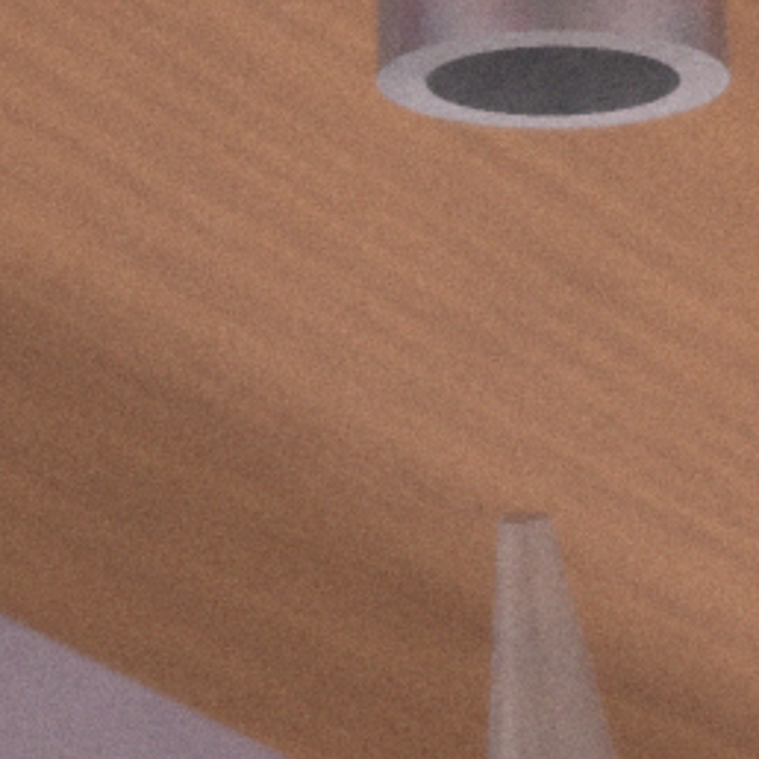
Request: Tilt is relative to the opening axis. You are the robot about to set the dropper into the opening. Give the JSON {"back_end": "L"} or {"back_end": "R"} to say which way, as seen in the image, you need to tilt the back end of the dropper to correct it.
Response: {"back_end": "L"}
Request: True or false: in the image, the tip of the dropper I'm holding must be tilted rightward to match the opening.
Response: True
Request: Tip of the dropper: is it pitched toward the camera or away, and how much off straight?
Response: Toward, 18°
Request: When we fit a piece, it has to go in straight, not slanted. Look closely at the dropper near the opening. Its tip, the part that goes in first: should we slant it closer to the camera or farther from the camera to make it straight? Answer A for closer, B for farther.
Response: B
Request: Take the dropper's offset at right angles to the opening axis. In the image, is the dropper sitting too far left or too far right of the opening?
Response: Left
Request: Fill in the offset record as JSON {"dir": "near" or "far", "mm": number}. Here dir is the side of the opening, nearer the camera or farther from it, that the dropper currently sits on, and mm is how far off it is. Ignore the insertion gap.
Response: {"dir": "far", "mm": 2.7}
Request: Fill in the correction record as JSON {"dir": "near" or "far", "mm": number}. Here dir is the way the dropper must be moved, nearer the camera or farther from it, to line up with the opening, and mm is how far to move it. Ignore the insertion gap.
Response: {"dir": "near", "mm": 2.7}
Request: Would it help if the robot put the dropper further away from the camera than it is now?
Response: No
